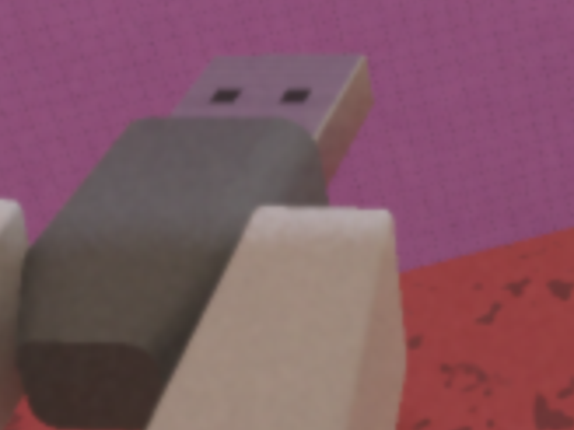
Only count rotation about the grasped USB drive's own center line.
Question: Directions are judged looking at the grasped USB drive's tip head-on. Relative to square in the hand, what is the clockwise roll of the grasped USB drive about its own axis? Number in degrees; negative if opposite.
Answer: 4
